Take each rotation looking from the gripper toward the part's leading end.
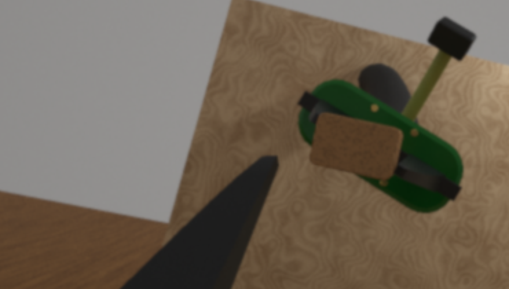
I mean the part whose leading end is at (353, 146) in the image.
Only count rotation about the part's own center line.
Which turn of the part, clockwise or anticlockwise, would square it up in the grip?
Anticlockwise
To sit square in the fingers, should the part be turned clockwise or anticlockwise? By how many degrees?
Anticlockwise, 19°
